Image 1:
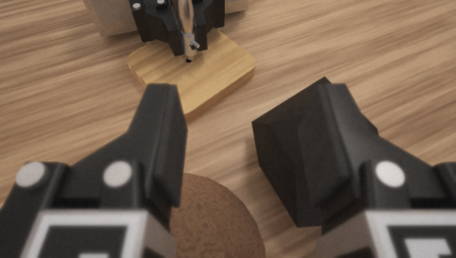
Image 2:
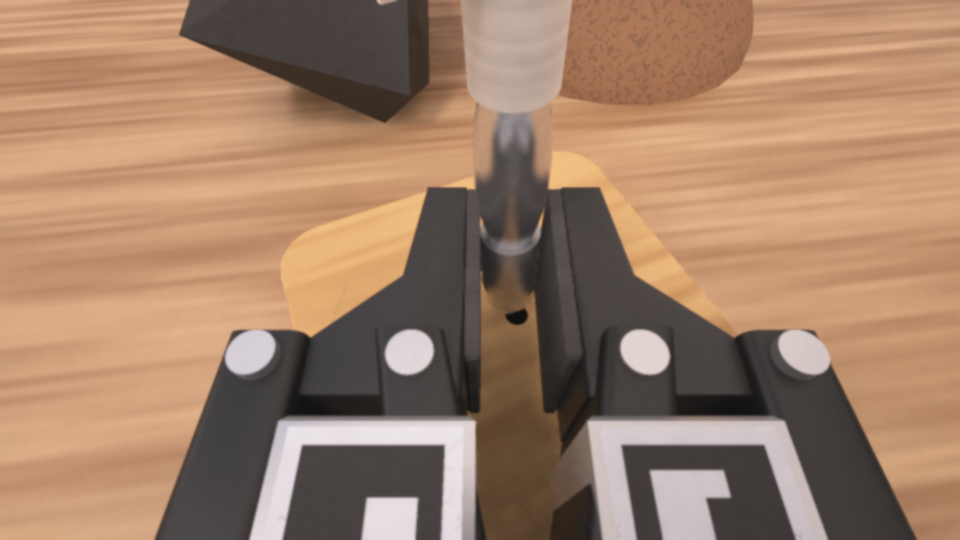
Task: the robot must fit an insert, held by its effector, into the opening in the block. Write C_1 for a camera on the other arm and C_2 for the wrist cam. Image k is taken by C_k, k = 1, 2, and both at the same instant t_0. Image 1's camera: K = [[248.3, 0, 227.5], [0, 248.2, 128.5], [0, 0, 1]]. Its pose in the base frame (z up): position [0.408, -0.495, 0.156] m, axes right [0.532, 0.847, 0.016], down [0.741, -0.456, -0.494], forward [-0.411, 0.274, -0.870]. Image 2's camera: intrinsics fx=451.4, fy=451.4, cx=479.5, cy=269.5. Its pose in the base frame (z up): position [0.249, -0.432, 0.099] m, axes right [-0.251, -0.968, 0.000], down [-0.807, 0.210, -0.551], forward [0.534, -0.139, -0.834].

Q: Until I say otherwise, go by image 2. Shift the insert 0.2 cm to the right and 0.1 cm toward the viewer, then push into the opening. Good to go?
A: Not yet. Tilt the insert's top 2 degrees to the right, pivoting on its bottom. Then make that move, and push it straight in.
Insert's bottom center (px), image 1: (190, 58)
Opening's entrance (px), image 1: (188, 60)
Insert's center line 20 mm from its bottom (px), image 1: (188, 34)
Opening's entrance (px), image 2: (516, 314)
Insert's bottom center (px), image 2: (508, 304)
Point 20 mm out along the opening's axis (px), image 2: (526, 250)
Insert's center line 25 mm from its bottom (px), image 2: (510, 215)
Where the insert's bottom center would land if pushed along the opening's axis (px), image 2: (507, 311)
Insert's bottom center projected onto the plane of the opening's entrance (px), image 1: (191, 60)
